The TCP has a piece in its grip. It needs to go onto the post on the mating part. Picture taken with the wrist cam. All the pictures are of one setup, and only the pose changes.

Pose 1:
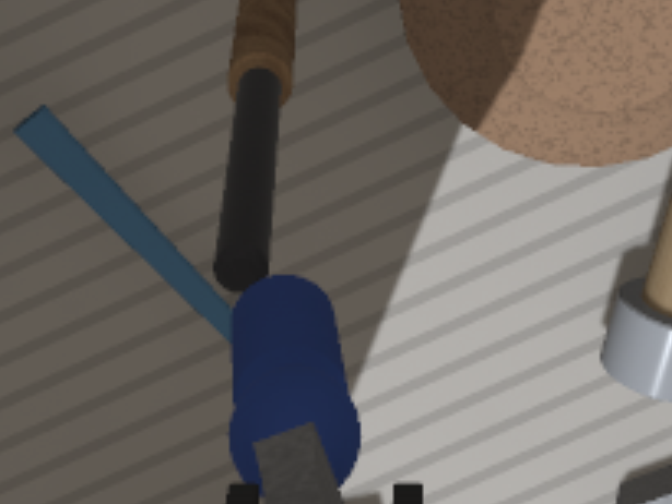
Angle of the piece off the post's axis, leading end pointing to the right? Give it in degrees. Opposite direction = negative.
-3
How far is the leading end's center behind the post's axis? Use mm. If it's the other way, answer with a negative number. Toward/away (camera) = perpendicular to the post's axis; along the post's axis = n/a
4
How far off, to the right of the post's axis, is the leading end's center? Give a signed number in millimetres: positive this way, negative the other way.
5
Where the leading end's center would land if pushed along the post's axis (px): x=283, y=313

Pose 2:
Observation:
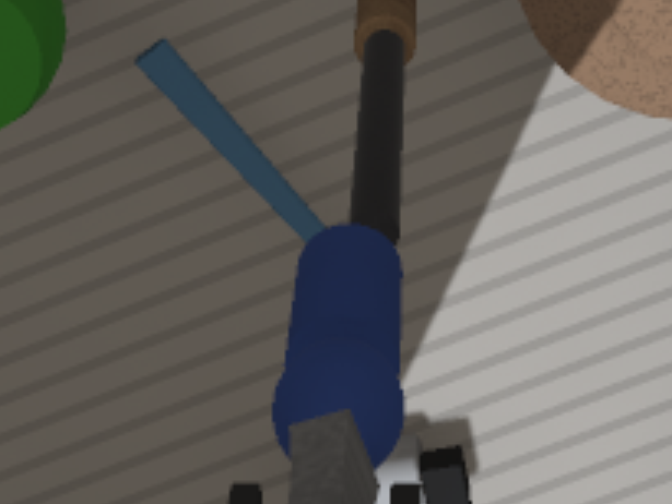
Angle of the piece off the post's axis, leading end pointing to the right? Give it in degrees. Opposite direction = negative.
0
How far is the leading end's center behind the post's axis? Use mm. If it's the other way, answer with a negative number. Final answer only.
-4
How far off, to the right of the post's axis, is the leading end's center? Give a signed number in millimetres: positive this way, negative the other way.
-2
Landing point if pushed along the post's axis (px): x=355, y=204

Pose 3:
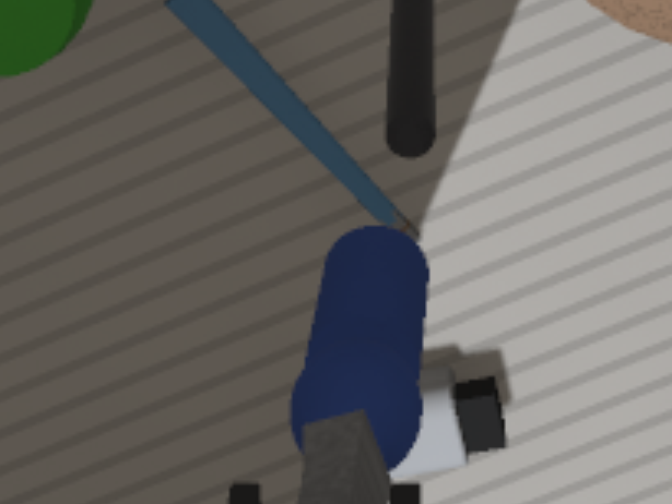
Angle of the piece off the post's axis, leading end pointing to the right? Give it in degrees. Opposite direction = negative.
3
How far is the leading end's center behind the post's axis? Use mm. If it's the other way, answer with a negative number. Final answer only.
4
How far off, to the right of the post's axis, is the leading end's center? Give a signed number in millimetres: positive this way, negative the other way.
-3
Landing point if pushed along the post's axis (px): x=382, y=170

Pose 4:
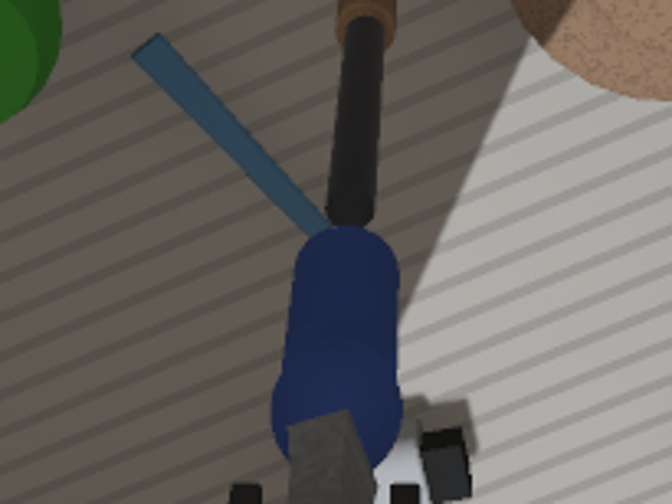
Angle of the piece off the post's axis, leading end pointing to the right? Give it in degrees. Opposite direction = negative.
0
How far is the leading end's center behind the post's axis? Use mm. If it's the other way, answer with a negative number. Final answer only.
-5
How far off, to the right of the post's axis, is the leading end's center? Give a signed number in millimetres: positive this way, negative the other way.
0
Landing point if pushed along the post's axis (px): x=354, y=175

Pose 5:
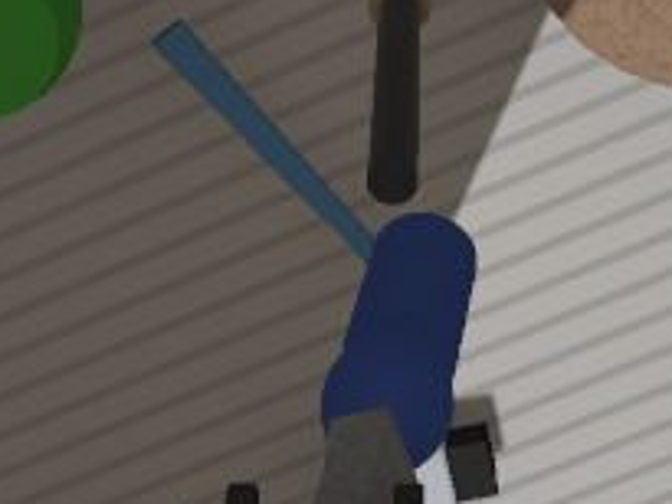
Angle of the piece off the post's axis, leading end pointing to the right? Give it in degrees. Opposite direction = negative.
7
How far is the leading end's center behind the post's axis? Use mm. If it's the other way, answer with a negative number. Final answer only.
-1
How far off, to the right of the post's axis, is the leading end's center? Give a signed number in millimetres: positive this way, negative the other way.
4
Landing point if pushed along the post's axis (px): x=425, y=181

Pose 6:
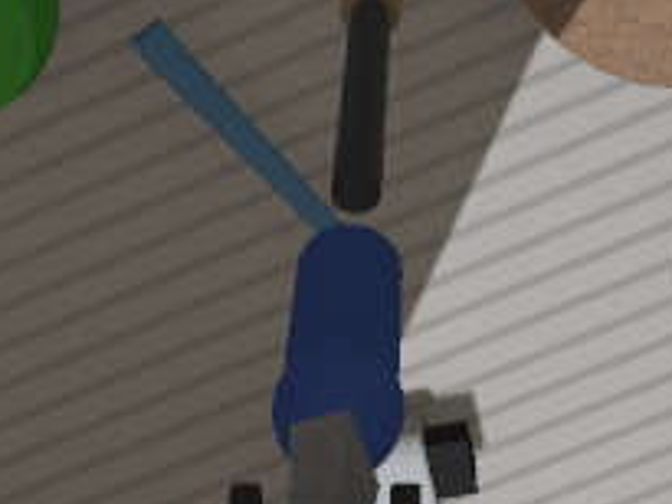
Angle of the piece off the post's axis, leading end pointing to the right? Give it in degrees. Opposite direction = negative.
0
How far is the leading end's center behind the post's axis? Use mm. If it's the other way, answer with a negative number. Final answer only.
0
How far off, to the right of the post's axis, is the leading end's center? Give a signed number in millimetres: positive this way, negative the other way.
0
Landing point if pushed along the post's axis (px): x=355, y=195
